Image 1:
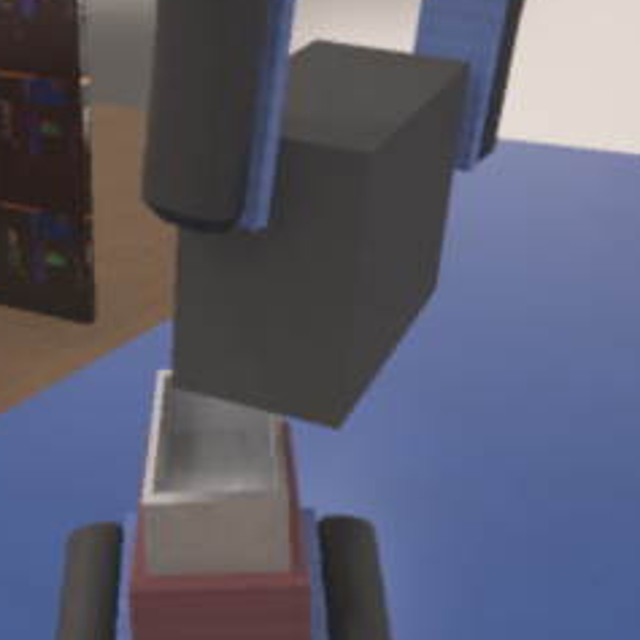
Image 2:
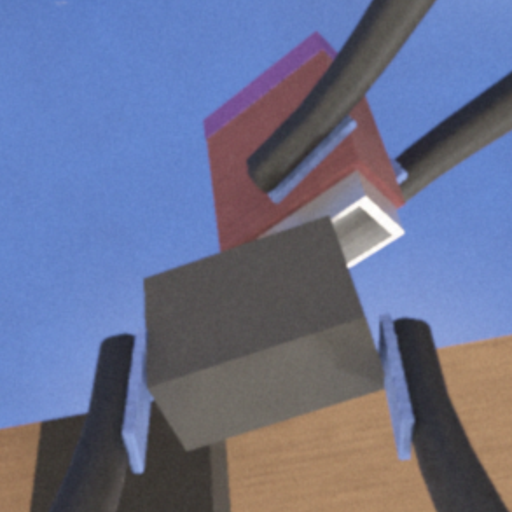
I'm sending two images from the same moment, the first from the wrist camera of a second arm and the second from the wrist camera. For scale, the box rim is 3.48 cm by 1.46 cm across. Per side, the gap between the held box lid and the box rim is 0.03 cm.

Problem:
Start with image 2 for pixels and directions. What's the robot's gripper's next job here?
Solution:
Tilt the held box lid's rear end 2° left and 8° farther from the camera, pivoting on its leading end. Turn it 23° counterclockwise, as seen from its rear end. Move the held box lid 15 mm right and 5 mm farther from the camera. Then push it straight on.
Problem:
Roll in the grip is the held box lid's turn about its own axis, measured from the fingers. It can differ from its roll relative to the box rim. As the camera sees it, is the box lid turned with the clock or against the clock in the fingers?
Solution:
against
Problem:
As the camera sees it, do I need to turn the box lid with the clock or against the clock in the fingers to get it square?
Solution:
with
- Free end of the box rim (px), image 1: (215, 426)
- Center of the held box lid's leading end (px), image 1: (314, 335)
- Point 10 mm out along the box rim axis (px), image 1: (212, 344)
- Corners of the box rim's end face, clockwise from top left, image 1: (158, 369), (274, 365), (288, 499), (141, 503)
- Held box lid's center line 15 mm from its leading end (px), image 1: (326, 216)
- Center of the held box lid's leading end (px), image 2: (249, 279)
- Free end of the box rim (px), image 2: (318, 258)
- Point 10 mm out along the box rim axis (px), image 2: (327, 293)
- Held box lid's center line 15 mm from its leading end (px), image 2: (259, 330)
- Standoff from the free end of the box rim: 7 mm
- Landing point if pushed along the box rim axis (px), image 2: (246, 256)
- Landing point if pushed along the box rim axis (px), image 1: (315, 386)
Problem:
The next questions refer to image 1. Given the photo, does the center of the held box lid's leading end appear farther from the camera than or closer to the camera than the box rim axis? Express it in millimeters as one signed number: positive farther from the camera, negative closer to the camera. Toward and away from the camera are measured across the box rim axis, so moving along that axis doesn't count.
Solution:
11
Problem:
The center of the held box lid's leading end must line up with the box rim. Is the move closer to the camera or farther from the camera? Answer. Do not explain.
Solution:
Closer
